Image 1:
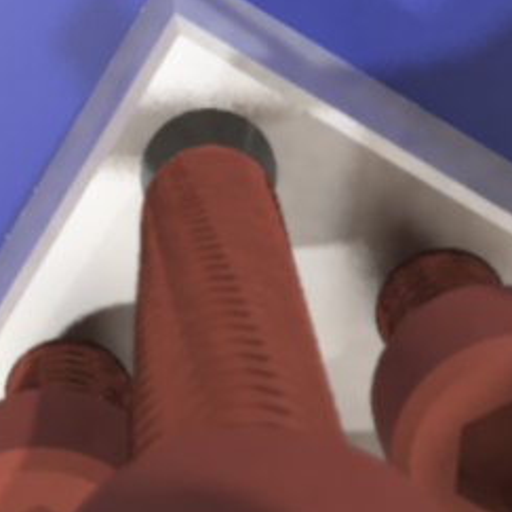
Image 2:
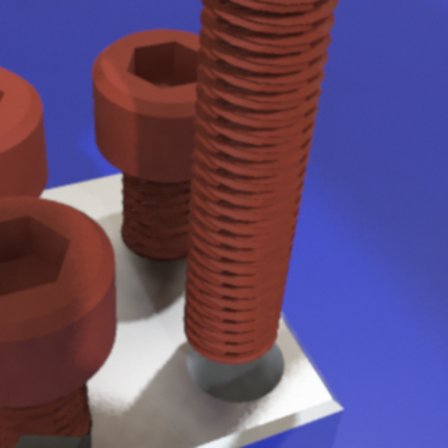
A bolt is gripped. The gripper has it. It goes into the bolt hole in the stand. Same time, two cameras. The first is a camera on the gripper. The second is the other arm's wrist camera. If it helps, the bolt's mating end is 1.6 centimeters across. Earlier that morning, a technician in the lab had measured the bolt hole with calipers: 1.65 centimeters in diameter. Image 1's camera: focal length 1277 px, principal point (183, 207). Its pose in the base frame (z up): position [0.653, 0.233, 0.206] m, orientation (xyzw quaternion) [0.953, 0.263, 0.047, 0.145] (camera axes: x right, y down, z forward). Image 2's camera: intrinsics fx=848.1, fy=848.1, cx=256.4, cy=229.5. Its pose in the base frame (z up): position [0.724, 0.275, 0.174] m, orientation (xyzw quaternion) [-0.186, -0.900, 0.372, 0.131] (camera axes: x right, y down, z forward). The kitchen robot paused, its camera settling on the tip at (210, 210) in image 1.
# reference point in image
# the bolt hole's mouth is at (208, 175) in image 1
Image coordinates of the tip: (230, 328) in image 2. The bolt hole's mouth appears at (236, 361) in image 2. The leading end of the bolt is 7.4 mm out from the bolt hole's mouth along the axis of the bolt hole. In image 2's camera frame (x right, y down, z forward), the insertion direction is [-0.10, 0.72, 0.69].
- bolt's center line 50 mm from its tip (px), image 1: (231, 406)
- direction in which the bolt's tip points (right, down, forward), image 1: [-0.01, -0.30, 0.95]
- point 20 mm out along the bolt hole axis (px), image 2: (246, 281)
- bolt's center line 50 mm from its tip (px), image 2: (261, 69)
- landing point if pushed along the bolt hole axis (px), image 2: (226, 356)
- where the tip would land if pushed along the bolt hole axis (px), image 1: (208, 191)

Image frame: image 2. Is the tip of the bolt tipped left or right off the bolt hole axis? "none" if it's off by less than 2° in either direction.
none

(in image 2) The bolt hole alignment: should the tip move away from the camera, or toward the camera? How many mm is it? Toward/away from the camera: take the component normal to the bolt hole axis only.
toward, 1 mm

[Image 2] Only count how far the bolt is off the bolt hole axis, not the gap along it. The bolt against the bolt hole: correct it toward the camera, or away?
toward the camera
